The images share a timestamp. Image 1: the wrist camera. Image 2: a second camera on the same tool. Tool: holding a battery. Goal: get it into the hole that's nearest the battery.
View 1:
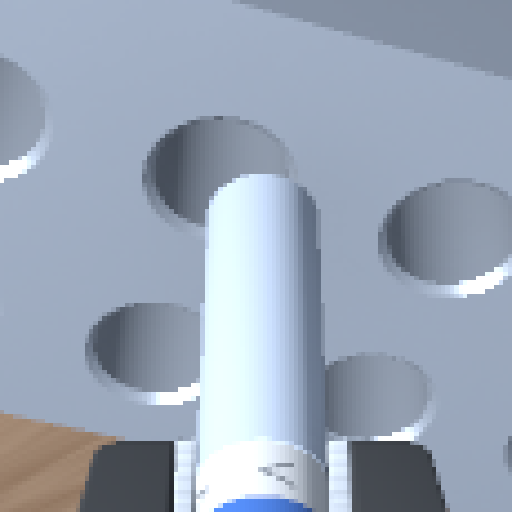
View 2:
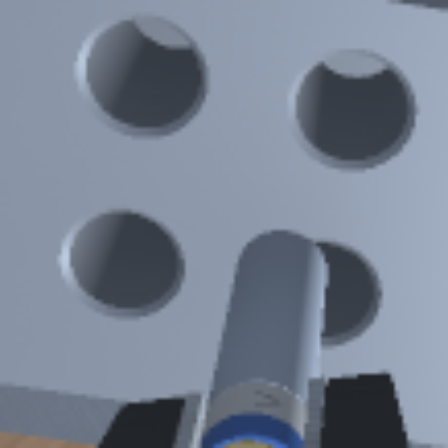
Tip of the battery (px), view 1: (262, 215)
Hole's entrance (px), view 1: (220, 180)
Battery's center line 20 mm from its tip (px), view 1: (262, 360)
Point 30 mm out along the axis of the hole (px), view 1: (212, 409)
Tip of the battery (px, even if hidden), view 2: (282, 269)
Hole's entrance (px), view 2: (320, 294)
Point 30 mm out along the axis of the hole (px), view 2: (308, 432)
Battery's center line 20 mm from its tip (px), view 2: (269, 353)
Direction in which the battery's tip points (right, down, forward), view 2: [-0.01, -0.43, 0.90]
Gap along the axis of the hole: 0.2 mm
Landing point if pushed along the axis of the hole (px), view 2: (282, 268)
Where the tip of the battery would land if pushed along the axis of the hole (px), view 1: (262, 214)
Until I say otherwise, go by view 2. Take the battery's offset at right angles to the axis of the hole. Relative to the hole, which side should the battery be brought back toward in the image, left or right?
Right
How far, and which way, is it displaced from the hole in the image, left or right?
4.8 mm left
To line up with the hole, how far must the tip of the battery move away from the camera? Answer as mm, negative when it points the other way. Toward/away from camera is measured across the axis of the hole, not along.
2.8
